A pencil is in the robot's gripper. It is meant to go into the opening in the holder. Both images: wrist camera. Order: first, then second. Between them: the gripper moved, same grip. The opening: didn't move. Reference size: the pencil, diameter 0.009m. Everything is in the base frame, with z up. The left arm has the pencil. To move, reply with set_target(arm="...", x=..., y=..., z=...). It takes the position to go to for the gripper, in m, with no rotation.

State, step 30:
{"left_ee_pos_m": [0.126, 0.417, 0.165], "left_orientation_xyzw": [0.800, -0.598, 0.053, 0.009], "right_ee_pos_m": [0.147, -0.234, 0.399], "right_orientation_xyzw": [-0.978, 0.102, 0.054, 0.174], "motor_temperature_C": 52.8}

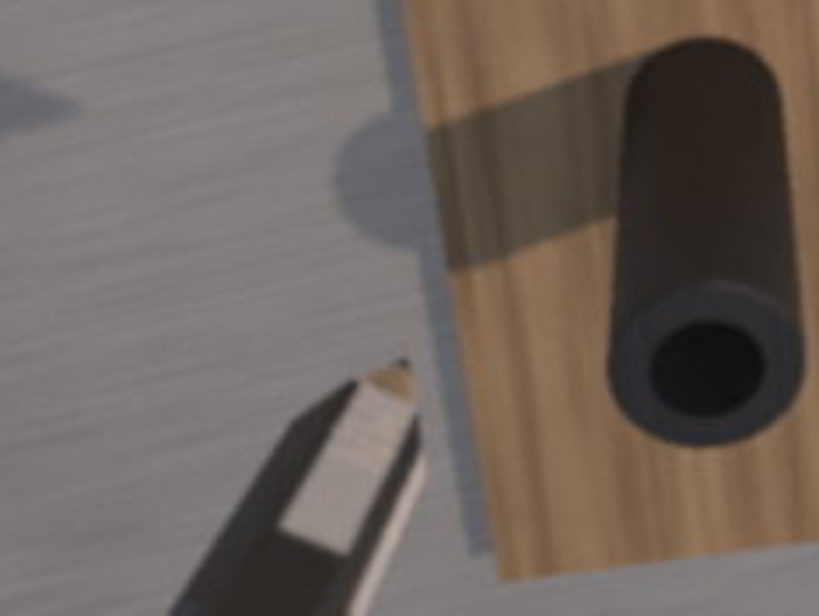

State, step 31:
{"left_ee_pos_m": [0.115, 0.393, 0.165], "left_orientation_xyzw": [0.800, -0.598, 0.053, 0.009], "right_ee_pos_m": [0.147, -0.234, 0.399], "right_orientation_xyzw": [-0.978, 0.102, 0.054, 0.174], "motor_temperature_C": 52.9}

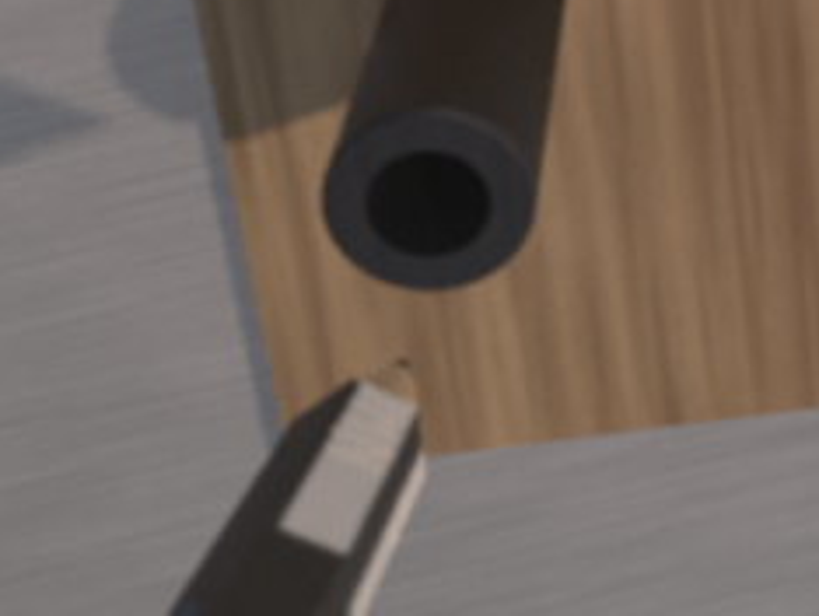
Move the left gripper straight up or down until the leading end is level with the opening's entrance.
set_target(arm="left", x=0.115, y=0.393, z=0.151)
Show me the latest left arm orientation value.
[0.800, -0.598, 0.053, 0.009]
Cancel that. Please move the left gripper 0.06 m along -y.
set_target(arm="left", x=0.115, y=0.333, z=0.165)
